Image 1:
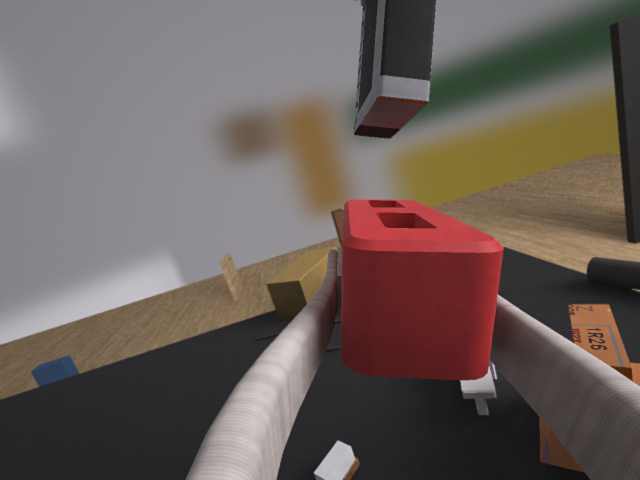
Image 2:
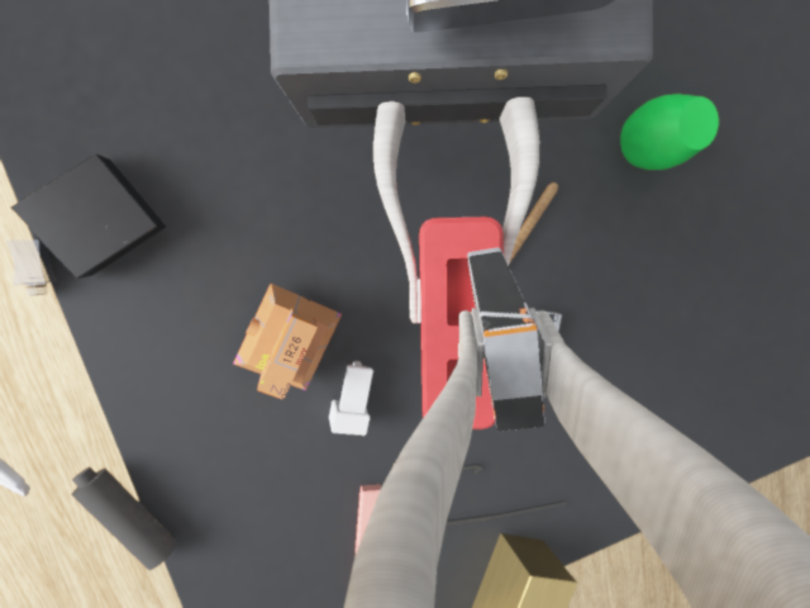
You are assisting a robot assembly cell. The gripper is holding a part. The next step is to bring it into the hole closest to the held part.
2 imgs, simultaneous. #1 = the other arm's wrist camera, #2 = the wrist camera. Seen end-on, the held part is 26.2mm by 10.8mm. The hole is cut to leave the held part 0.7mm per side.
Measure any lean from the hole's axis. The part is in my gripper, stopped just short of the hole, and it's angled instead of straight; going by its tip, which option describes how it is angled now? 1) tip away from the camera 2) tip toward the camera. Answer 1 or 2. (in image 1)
2
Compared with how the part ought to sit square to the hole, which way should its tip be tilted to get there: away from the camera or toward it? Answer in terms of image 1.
Away from the camera
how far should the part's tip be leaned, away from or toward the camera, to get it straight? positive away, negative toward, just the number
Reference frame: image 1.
+12.1°
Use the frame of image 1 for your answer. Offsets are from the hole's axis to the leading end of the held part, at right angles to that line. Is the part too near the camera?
Yes
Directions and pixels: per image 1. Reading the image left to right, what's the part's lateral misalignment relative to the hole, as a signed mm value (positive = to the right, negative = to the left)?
-5 mm
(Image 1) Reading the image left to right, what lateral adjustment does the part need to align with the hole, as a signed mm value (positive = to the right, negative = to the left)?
+5 mm
